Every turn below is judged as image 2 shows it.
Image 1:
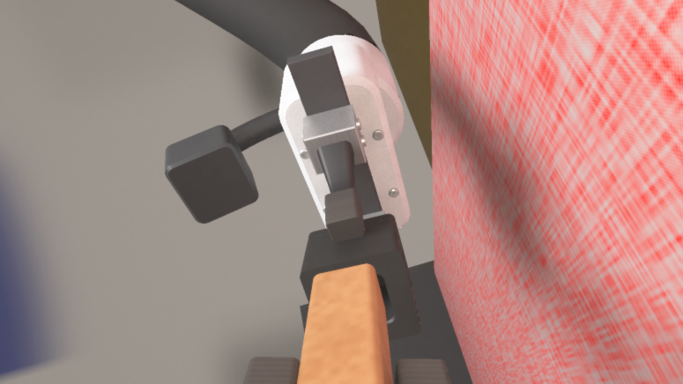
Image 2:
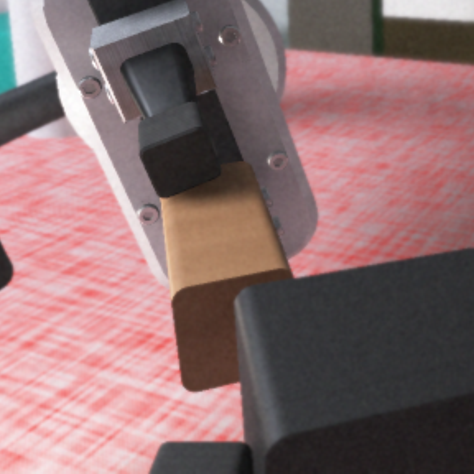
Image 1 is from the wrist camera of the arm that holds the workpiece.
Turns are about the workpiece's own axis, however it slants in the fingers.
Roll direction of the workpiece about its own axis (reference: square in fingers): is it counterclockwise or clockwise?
Clockwise
